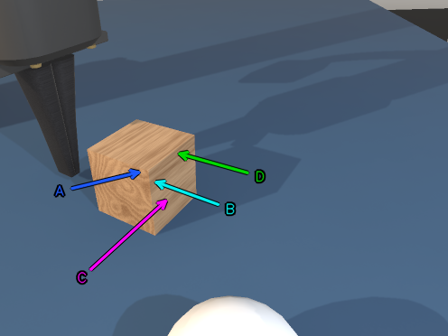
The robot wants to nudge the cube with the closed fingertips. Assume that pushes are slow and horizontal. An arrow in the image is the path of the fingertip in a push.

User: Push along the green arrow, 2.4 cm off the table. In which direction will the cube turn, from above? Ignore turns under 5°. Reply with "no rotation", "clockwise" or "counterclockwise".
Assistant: counterclockwise
